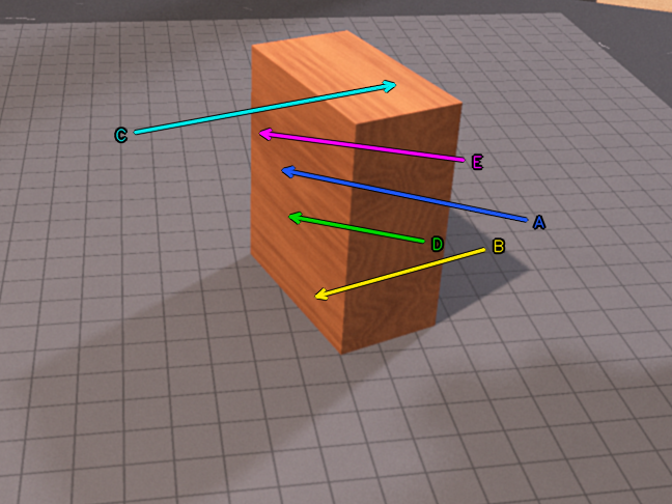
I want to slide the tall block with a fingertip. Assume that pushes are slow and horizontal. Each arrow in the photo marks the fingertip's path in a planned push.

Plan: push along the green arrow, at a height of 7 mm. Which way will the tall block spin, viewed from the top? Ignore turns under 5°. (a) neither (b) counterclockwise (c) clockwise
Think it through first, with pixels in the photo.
The push goes from [423, 241] to [291, 216].
In the photo, it goes mostly left.
The center of mass is at [344, 186]. Projected to the push's height, it's at [339, 267].
The push's line passes above the center of mass.
Pushing left, above the center of mass, turns it counterclockwise.
Answer: b
